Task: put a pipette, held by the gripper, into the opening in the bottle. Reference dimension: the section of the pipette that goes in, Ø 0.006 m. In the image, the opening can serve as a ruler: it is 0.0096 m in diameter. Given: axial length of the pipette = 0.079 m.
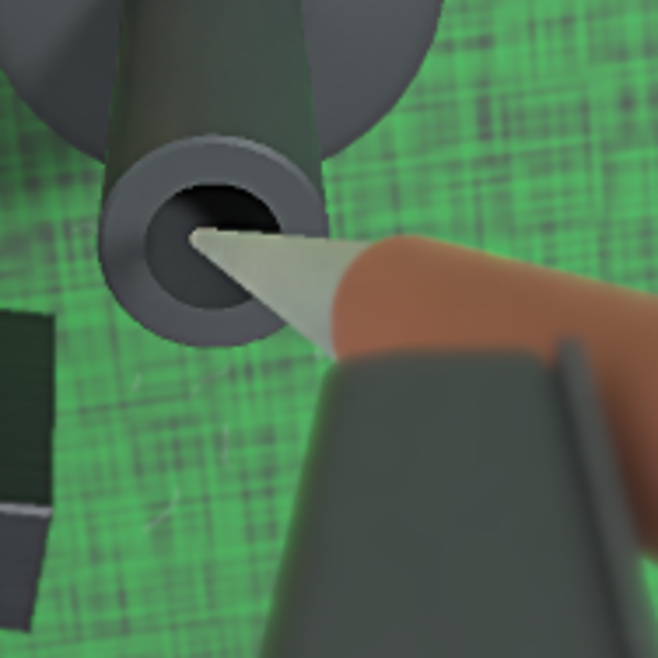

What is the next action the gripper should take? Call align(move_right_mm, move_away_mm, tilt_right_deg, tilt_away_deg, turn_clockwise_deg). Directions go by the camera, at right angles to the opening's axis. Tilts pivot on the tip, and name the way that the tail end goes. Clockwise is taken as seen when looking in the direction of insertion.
align(1.0, 4.6, -13, 27, 0)
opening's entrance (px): (213,246)
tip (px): (199,238)
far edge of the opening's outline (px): (214,309)
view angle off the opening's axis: 32°
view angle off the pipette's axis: 13°
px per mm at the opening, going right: 14.5
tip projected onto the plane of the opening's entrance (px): (199,185)
